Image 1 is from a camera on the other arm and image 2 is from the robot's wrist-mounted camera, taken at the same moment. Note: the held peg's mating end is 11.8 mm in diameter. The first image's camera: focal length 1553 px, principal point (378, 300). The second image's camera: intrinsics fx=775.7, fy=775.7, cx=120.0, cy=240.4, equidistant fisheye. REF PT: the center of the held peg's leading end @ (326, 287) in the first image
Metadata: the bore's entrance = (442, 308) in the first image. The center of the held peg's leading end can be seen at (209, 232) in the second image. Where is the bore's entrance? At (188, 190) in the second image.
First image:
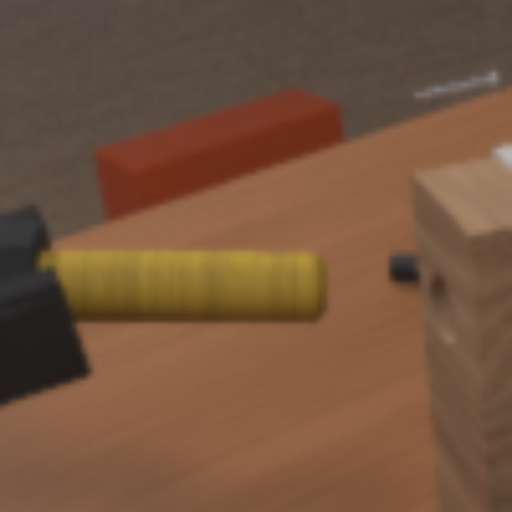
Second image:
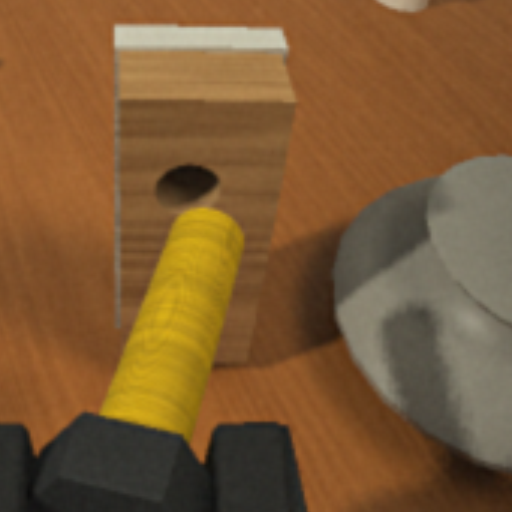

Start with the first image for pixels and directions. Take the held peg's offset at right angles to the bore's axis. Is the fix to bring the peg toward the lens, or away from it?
Away from the lens, 5.5 mm.
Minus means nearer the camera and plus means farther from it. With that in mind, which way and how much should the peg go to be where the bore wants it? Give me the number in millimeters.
+5.5 mm
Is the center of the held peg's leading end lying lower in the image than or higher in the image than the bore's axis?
Higher
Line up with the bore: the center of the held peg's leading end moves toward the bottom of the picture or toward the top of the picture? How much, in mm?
7.6 mm down
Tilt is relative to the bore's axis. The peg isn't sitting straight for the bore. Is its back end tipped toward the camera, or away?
Away
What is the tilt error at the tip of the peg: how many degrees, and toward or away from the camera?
12° toward the camera
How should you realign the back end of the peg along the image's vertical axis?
Tilt it down
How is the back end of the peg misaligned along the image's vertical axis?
Tilted up
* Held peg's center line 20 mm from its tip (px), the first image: (206, 287)
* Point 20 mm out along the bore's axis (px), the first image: (332, 332)
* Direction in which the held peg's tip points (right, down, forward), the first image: [1.00, 0.01, 0.02]
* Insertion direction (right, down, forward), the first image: [0.95, -0.21, 0.23]
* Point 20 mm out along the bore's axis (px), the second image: (195, 269)
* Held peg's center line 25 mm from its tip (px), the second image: (174, 341)
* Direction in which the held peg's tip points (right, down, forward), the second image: [0.28, -0.61, 0.75]
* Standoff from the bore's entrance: 20.5 mm
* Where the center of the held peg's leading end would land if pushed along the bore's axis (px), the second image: (200, 151)
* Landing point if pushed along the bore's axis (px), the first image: (442, 263)
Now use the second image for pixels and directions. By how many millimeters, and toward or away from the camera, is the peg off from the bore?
8.9 mm toward the camera.
